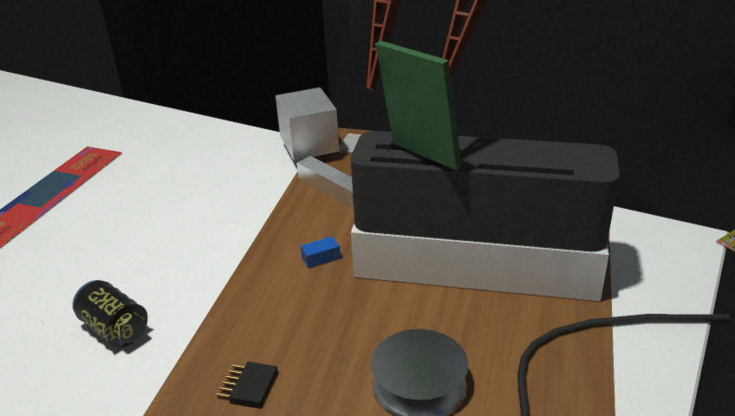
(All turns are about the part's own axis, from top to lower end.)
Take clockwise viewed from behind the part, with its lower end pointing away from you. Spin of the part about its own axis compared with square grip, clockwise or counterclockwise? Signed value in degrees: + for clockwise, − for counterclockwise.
+22
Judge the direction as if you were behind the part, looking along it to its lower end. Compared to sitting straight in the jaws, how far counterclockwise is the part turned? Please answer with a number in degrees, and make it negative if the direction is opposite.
-22
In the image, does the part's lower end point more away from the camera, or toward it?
away
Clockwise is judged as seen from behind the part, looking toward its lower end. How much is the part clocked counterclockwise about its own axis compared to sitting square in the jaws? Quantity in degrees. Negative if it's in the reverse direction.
-22
